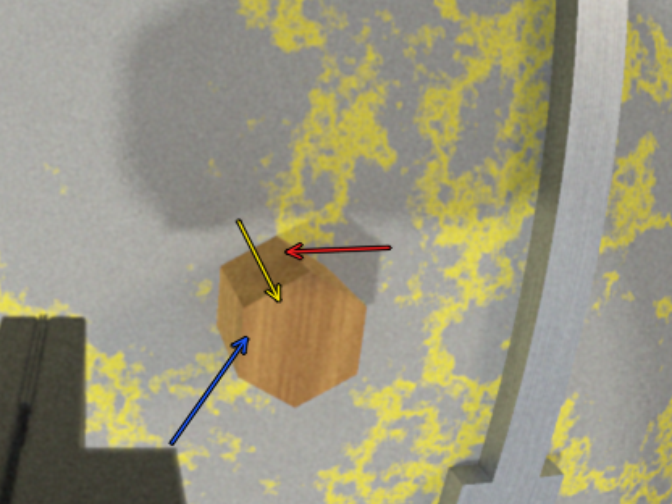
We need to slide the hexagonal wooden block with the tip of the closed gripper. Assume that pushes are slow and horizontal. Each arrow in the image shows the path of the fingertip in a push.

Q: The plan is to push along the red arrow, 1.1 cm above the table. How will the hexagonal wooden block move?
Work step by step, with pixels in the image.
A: The push goes from [389, 247] to [287, 251].
In the image, it goes mostly left.
The center of mass is at [286, 317]. Projected to the push's height, it's at [279, 308].
The push's line passes above the center of mass.
Pushing left, above the center of mass, turns it counterclockwise.
Answer: It slides, and turns counterclockwise by about 35° (seen from above).
